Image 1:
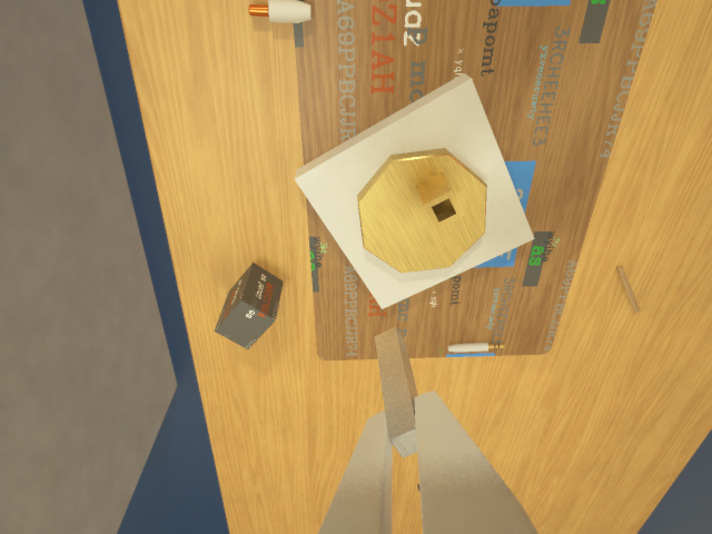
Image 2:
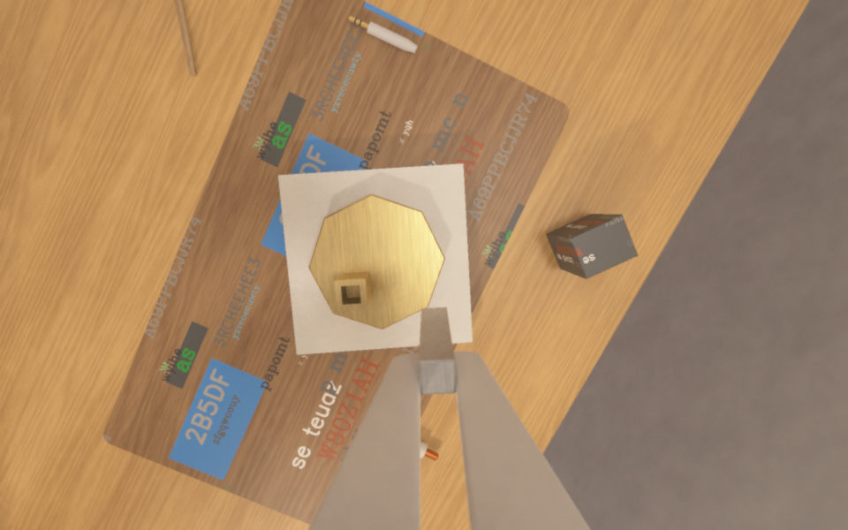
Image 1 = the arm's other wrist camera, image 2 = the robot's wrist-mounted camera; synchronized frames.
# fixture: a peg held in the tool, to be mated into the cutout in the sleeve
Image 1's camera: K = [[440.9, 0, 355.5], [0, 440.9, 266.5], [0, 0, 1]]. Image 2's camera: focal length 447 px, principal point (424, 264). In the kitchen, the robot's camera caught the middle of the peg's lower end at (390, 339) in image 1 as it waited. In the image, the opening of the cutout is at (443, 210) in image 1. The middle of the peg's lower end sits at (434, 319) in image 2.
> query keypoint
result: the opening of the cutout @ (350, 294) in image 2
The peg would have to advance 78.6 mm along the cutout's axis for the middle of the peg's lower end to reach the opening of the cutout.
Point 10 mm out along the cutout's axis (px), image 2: (348, 298)

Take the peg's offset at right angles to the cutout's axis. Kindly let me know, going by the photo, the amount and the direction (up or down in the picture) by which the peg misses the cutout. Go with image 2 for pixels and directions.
Up, 4.9 mm

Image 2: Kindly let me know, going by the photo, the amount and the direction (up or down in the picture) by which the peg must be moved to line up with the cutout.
Down, 4.9 mm
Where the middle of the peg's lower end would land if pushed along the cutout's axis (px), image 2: (426, 285)
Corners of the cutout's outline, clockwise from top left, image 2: (340, 286), (359, 284), (361, 303), (342, 304)
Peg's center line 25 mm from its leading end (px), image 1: (397, 380)
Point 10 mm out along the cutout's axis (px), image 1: (447, 218)

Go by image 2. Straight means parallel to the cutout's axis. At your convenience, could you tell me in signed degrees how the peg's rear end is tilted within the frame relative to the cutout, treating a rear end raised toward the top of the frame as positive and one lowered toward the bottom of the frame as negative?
-3°

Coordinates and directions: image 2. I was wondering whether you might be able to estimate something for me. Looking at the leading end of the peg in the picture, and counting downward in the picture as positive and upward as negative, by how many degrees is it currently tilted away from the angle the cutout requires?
-3°
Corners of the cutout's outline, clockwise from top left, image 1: (431, 207), (449, 198), (456, 213), (438, 222)
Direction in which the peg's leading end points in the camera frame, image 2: [0.01, -0.17, 0.98]
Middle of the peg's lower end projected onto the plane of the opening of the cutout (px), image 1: (376, 247)

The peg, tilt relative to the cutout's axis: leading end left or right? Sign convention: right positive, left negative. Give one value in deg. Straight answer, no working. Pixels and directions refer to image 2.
2
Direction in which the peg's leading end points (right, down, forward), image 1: [-0.05, -0.47, 0.88]
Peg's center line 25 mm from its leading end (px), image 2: (435, 341)
